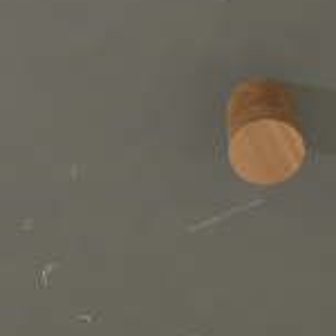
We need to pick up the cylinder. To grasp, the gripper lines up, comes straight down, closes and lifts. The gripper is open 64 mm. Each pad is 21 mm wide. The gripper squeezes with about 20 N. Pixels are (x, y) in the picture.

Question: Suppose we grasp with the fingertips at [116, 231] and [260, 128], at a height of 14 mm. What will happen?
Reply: A finger hits the cylinder on the way in.
